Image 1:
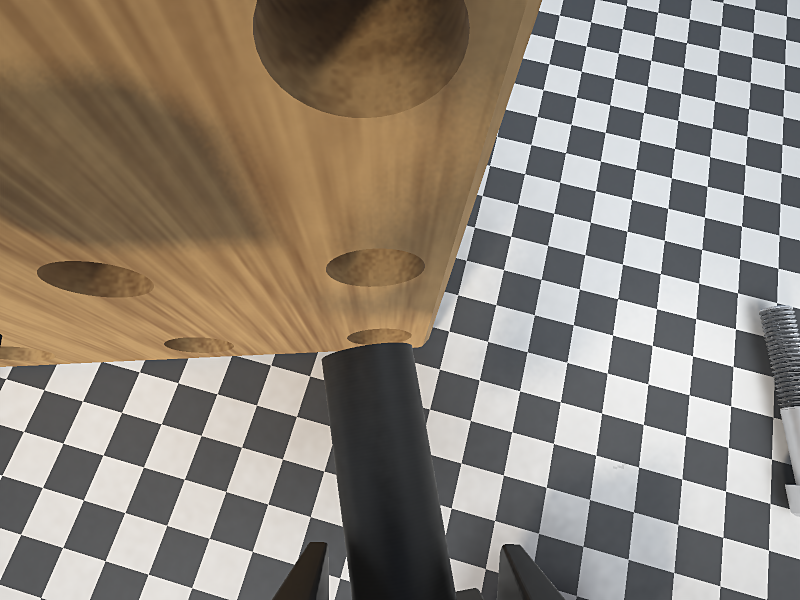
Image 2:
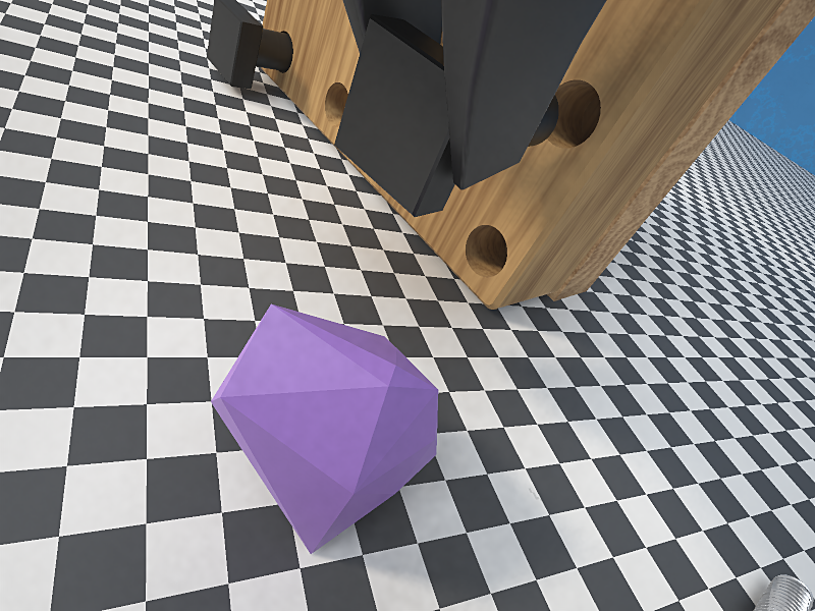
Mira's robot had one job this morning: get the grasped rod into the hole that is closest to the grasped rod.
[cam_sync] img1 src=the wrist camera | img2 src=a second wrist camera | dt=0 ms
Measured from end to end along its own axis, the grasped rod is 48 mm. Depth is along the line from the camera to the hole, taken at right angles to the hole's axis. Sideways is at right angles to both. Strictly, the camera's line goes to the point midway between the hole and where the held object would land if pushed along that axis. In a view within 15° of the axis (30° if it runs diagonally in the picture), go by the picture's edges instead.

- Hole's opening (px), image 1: (375, 269)
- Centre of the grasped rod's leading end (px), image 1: (367, 353)
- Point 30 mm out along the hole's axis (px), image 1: (383, 460)
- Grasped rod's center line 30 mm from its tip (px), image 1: (398, 556)
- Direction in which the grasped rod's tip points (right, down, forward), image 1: [-0.16, -0.95, 0.25]
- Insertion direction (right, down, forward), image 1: [-0.05, -0.95, 0.30]
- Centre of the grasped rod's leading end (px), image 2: (530, 114)
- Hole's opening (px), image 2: (569, 114)
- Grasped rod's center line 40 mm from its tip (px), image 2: (422, 118)
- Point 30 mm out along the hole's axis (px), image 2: (499, 103)
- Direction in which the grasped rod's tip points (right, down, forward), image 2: [0.68, -0.29, 0.68]
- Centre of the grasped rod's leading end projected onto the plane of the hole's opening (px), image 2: (559, 118)
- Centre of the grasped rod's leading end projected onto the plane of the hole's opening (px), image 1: (364, 274)
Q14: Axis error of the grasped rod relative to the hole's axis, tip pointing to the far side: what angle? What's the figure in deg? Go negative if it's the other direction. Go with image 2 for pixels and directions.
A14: 5
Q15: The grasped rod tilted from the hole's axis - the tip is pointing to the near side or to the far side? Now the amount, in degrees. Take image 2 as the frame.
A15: Far side, 5°
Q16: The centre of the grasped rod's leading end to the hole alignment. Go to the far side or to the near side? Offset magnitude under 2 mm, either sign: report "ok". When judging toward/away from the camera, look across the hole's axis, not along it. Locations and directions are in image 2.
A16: Near side
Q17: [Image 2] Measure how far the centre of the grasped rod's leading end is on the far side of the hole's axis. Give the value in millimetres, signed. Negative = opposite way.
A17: 2.6
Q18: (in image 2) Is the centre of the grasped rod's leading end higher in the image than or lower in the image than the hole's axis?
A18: Lower
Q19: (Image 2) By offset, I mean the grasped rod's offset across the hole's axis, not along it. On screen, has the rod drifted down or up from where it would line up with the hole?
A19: Down
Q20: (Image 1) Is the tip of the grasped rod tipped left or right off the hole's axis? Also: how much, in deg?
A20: Left, 7°
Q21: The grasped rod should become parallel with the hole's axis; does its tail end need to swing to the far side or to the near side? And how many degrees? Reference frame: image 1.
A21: Near side, 3°
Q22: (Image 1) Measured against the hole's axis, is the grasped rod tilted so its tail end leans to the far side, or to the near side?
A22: Far side
